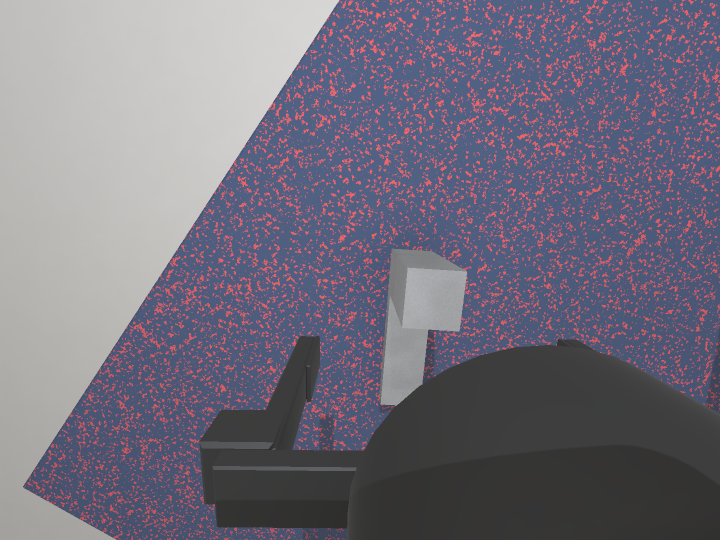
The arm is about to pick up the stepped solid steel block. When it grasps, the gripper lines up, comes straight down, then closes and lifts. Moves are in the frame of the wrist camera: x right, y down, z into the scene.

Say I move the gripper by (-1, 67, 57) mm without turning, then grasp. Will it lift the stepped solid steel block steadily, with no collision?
No

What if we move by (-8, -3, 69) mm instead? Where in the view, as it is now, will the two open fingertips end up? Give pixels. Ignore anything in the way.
(320, 321) and (481, 323)

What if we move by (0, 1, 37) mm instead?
(328, 336) and (516, 338)
